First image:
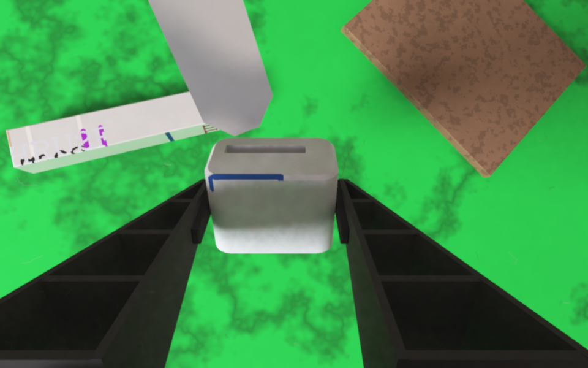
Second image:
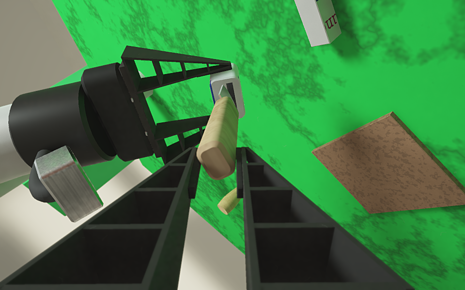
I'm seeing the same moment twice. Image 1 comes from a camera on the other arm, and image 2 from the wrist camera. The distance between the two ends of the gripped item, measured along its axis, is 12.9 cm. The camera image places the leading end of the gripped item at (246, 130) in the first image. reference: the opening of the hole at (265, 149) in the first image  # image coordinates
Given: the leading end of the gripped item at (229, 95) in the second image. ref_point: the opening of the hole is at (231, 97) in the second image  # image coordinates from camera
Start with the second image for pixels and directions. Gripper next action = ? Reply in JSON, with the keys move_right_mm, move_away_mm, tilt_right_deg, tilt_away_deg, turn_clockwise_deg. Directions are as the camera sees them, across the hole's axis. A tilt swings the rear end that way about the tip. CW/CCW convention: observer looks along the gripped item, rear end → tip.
{"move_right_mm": 1.6, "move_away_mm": 5.3, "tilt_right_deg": 4, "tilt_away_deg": 14, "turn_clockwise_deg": 18}
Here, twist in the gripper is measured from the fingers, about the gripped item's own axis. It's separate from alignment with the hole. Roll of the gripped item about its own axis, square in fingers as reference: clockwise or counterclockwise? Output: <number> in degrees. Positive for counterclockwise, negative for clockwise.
28
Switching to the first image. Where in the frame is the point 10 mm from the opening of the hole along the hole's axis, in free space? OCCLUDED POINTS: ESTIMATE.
(264, 120)
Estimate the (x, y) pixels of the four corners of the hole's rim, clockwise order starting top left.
(226, 145), (305, 145), (306, 153), (224, 153)
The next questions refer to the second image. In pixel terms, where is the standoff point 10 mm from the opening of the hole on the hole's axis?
(232, 102)
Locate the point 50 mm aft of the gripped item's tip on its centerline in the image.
(226, 111)
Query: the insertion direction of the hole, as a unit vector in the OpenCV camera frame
[-0.05, -0.58, 0.81]
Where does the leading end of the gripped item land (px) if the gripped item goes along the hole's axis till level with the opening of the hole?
(229, 91)
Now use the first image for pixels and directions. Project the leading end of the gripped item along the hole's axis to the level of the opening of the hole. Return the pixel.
(248, 150)
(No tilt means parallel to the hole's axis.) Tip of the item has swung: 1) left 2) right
2
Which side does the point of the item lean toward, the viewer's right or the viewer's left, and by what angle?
The viewer's right, 15°
